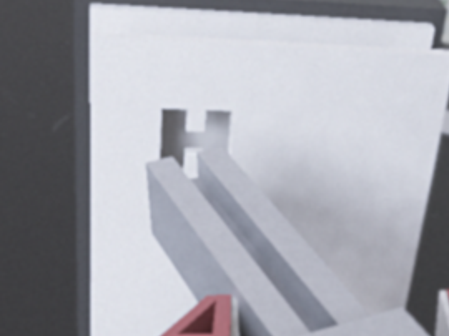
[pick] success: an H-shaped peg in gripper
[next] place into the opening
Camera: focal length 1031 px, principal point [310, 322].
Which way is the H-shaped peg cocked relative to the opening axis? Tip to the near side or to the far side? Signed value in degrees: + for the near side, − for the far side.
4

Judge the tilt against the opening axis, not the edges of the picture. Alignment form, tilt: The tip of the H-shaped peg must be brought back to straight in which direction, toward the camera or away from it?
The tip must be brought back 4° away from the camera.

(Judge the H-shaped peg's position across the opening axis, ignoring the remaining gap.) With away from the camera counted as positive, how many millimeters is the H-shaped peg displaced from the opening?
-6.5 mm

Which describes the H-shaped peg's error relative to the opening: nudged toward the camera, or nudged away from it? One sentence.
It's nudged toward the camera.

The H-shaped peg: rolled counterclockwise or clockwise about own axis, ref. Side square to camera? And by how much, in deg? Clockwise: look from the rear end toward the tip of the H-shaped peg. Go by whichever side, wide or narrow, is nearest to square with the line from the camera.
Clockwise, 29 deg

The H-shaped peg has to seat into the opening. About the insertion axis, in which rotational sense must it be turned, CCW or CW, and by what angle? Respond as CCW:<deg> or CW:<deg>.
CW:6

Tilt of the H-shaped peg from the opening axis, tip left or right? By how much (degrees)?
Left, 16 deg

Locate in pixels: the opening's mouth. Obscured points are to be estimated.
[195, 142]

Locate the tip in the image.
[186, 190]

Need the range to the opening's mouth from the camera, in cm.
15.9 cm

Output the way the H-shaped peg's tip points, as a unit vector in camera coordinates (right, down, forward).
[-0.44, -0.55, 0.71]

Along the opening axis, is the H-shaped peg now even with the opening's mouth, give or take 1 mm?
No

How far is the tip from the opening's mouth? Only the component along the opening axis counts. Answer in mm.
26.5 mm

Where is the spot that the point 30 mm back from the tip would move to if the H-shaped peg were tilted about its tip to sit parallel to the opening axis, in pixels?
[209, 327]

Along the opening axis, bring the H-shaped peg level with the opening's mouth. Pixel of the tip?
[172, 105]
